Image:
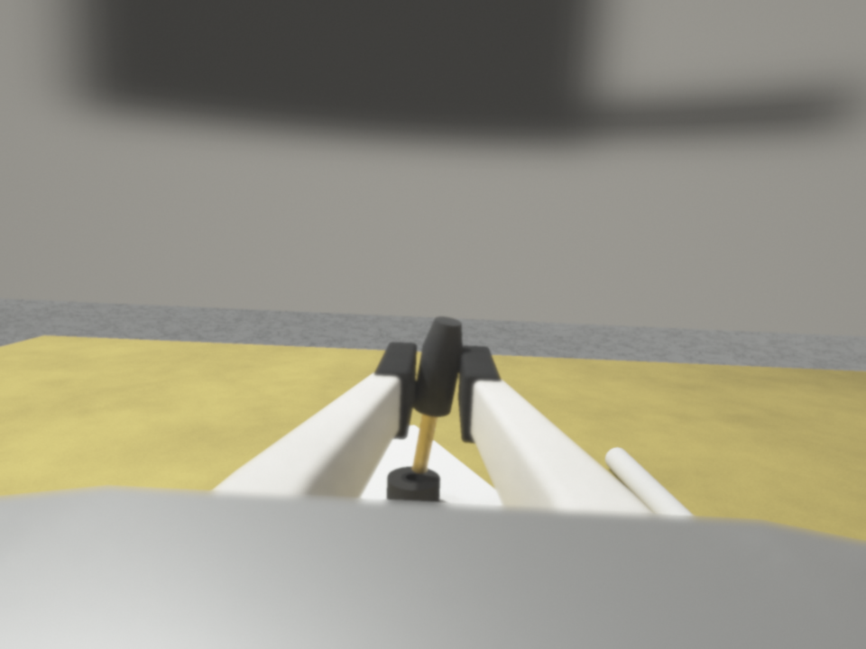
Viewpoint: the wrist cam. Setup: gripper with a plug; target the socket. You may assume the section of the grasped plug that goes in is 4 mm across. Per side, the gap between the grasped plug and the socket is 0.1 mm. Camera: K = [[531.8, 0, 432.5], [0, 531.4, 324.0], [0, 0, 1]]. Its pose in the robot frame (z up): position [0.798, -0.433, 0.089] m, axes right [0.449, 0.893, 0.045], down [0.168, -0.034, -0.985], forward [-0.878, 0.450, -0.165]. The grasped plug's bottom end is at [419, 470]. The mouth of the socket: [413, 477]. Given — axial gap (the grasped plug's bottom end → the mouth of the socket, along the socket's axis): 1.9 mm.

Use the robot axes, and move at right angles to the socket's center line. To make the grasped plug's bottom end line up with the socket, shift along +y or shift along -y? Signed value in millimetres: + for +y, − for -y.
-1.1
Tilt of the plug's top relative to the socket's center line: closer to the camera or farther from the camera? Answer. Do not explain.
closer
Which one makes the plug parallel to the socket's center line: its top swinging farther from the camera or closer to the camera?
farther
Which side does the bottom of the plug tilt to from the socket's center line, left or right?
left
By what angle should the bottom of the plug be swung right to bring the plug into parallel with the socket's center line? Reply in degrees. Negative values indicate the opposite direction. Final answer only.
+7.4
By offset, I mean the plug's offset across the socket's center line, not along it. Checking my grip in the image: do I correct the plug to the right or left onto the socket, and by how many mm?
Left, 1.3 mm
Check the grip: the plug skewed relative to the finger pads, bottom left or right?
left
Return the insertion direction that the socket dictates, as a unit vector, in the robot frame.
[0.00, 0.00, -1.00]
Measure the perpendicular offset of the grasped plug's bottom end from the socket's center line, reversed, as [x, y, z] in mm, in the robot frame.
[-0.6, -1.1, 0.0]
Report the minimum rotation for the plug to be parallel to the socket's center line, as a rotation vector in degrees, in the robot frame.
[3, -11, 0]
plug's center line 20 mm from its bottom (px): [432, 400]
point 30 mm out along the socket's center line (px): [418, 362]
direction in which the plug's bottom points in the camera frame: [-0.17, 0.94, 0.30]
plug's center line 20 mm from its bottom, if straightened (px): [422, 394]
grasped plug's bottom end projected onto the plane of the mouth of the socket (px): [418, 477]
